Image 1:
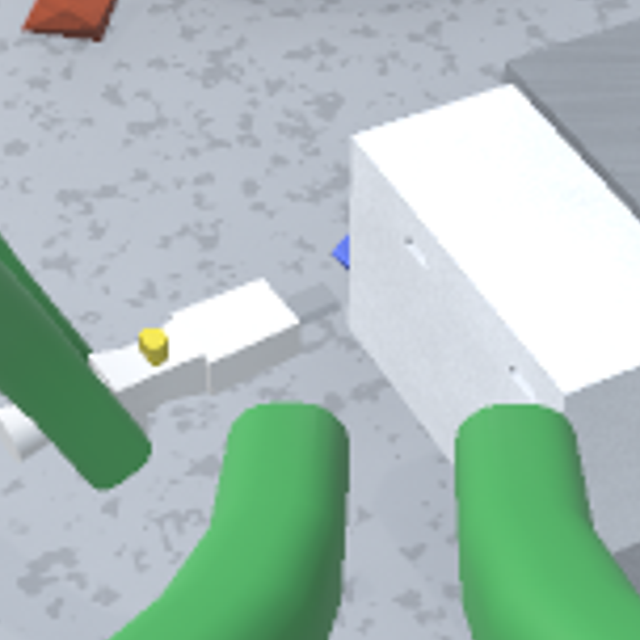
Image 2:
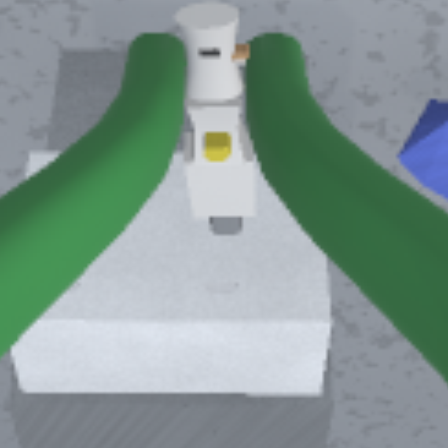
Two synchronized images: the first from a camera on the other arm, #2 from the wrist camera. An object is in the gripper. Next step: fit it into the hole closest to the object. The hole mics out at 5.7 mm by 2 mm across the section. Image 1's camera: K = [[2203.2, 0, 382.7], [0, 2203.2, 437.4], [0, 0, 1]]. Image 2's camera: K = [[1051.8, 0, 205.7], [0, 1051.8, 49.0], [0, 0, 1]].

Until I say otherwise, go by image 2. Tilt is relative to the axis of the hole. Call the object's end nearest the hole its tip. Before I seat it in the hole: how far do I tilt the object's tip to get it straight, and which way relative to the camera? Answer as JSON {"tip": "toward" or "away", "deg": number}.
{"tip": "away", "deg": 2}
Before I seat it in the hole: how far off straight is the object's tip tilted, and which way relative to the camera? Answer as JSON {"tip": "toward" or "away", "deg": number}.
{"tip": "toward", "deg": 2}
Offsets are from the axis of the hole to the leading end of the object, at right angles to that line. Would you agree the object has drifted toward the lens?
No
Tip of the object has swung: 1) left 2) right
2
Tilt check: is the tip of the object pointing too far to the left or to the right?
right
